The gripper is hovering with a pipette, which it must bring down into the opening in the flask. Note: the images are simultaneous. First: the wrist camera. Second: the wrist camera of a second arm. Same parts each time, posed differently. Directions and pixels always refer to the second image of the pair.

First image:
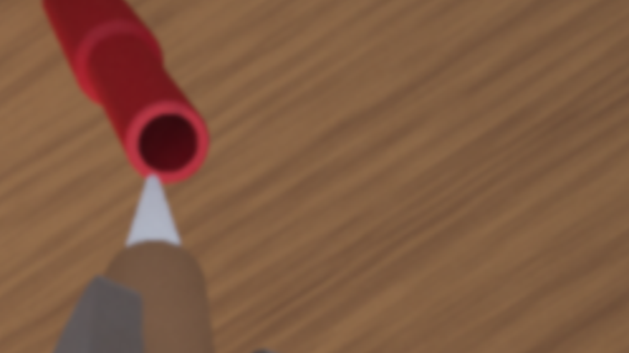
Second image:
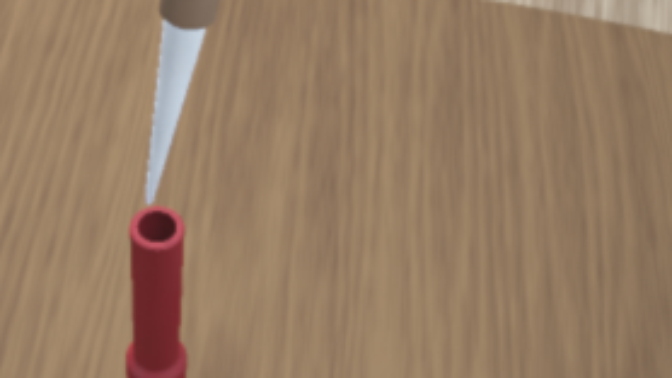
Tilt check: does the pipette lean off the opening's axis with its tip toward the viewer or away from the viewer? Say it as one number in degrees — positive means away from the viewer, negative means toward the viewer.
-4

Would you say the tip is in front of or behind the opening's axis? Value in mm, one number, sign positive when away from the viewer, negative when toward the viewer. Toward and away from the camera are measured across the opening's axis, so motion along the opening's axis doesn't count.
4.4

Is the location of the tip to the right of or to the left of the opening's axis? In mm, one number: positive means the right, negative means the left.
-1.6

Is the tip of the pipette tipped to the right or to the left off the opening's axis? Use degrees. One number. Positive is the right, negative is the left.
-8
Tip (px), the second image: (148, 201)

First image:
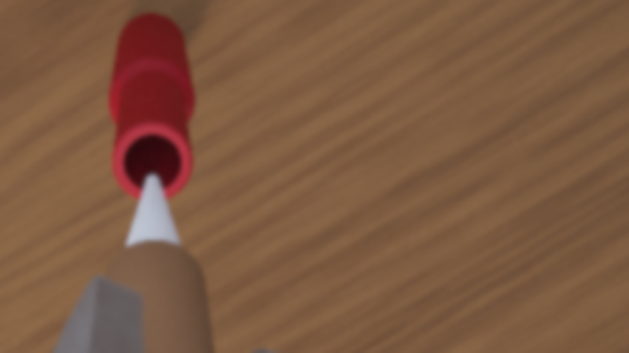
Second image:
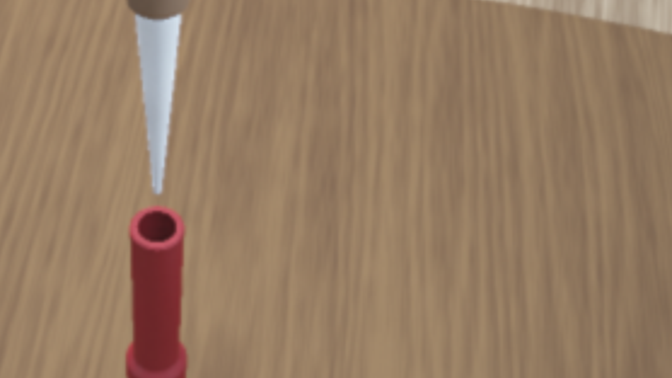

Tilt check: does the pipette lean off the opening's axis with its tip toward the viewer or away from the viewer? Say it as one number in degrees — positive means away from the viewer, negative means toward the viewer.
0

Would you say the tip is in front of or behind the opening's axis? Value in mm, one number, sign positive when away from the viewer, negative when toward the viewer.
0.0

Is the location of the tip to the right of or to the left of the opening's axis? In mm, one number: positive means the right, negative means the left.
0.0

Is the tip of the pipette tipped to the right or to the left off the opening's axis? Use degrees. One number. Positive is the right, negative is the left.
0
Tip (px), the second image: (157, 190)

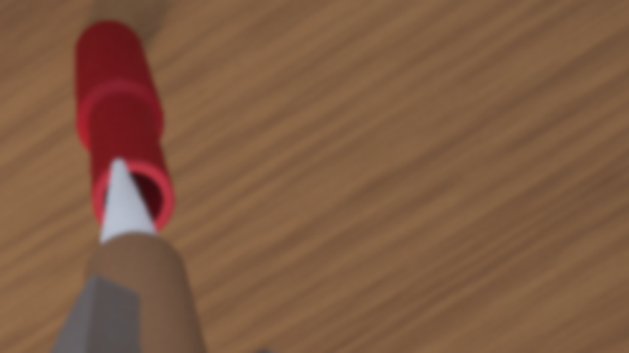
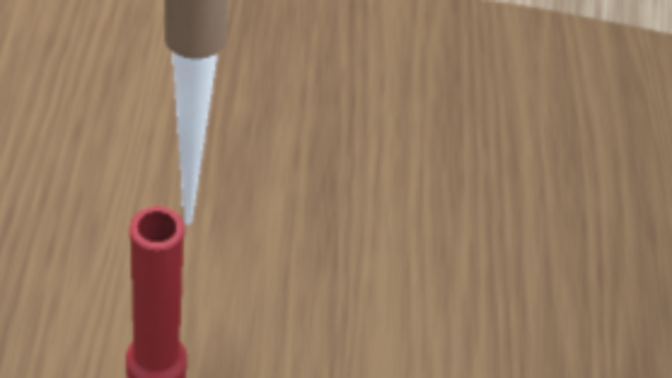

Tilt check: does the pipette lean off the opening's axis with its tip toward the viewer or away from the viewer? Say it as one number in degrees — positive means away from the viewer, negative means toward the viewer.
0

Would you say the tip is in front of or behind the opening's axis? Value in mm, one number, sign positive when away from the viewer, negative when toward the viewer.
-2.2

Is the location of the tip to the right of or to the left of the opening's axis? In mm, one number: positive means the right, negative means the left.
5.8

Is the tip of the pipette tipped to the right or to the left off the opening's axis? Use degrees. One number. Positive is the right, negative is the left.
0
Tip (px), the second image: (187, 220)

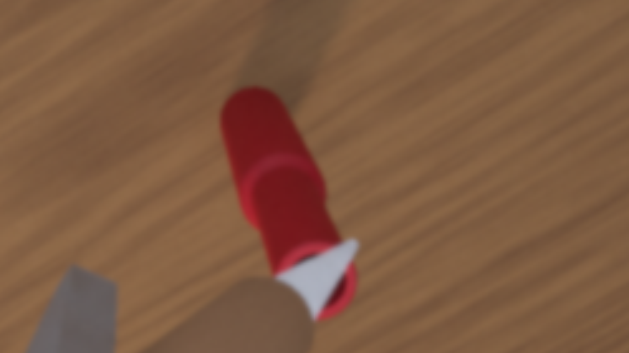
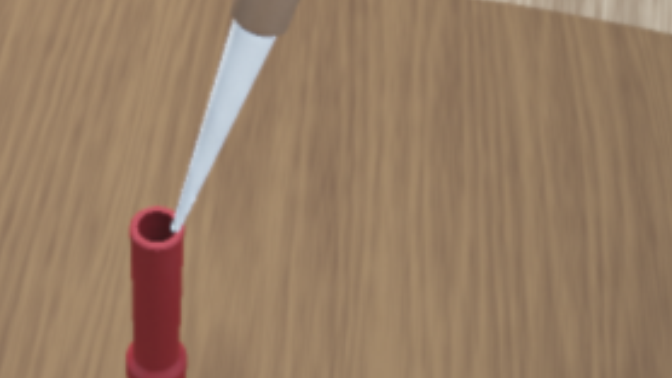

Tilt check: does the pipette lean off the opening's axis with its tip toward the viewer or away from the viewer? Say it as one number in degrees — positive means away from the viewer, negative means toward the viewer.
-11

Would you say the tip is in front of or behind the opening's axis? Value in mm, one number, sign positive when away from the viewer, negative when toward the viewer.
-6.9

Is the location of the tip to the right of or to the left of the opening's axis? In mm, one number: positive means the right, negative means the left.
3.4

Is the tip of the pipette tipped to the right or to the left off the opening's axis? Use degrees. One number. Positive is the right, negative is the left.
-15
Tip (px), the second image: (175, 229)

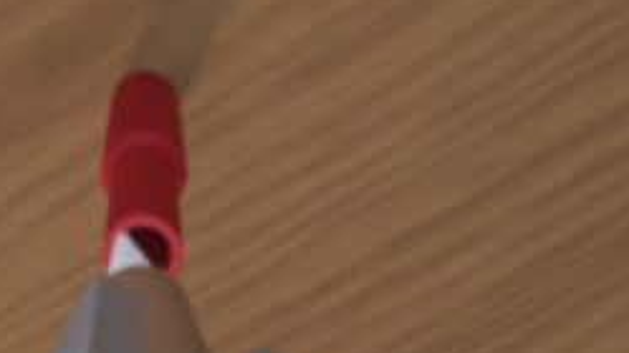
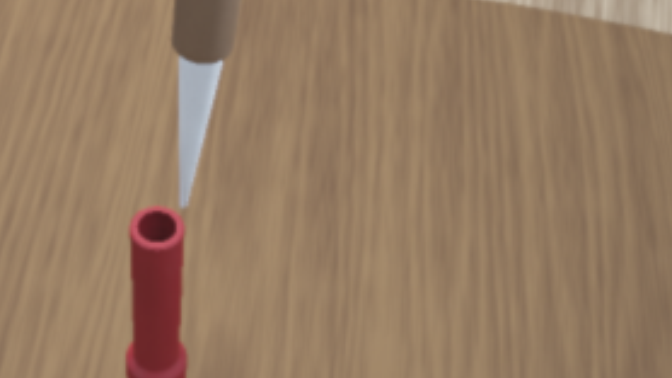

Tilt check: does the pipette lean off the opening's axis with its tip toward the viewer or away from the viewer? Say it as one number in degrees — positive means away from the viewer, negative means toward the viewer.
6

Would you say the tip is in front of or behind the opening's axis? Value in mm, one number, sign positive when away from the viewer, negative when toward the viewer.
-0.8

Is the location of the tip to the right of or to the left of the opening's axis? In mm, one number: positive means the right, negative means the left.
4.8

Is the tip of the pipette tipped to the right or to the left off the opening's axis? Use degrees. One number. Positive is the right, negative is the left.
-2
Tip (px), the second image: (183, 204)
